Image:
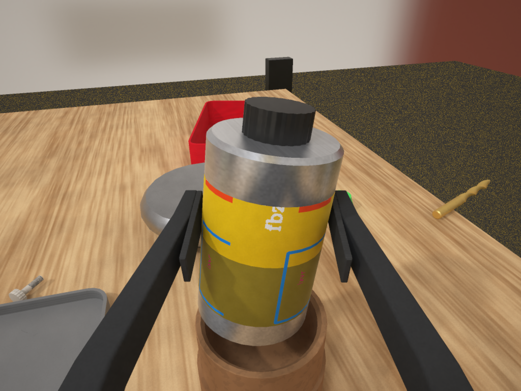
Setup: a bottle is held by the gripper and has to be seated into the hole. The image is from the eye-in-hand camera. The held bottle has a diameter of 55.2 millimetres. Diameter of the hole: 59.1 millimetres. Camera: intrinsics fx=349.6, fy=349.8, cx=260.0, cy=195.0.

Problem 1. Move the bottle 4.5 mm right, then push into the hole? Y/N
No. Tilt the bottle's upper end 7.2 degrees left and 5.0 degrees toward the camera, pivoting on its leading end. Then make that move, and push it straight in.
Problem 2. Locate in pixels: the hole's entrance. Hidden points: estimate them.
(261, 314)
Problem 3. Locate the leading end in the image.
(252, 303)
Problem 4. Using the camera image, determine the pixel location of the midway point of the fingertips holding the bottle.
(265, 201)
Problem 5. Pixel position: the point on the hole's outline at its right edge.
(317, 313)
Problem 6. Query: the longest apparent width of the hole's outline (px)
113 px
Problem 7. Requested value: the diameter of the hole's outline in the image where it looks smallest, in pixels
92 px
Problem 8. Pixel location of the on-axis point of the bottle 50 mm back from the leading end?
(264, 219)
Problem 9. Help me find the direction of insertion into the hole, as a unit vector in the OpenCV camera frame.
[0.01, 0.85, 0.52]
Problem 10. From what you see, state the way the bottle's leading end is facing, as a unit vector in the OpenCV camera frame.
[-0.12, 0.89, 0.44]
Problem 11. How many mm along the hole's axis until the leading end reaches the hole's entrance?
8.4 mm
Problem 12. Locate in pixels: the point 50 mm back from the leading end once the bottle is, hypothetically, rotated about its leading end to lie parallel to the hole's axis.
(250, 224)
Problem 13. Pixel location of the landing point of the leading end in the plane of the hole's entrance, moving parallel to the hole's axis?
(252, 315)
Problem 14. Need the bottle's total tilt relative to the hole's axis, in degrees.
8.8 degrees
